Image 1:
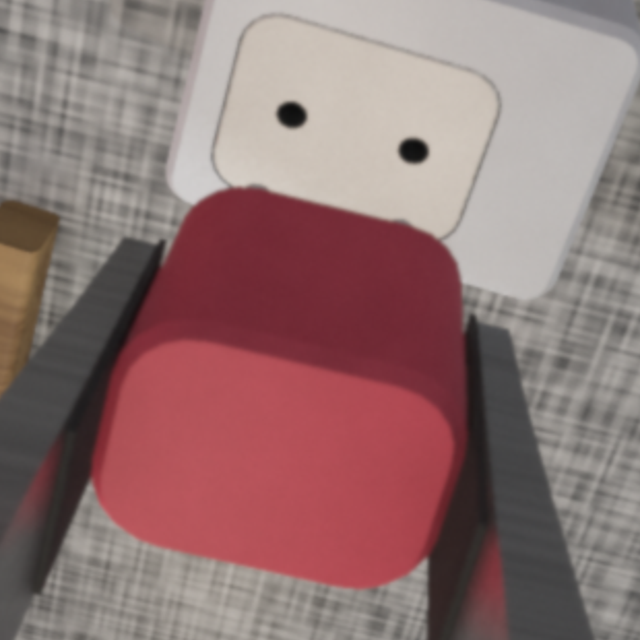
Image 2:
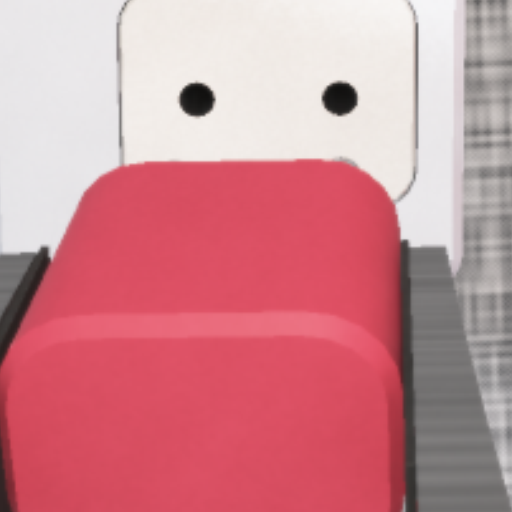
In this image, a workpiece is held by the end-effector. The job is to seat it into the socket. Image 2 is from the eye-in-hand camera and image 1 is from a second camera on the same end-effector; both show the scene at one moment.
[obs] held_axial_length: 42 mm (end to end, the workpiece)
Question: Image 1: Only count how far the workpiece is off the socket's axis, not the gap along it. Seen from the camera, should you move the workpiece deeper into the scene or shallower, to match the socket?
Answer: Deeper
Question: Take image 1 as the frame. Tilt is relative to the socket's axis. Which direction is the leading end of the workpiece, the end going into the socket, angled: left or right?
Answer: left
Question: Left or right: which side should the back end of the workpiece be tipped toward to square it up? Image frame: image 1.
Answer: Left
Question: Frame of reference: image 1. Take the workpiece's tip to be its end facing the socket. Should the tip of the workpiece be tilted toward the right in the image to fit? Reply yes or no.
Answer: yes
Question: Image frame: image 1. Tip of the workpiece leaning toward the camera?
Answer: No
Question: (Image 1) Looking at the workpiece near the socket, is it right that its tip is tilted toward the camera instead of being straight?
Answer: No
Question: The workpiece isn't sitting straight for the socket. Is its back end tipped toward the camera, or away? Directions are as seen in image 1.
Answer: Toward
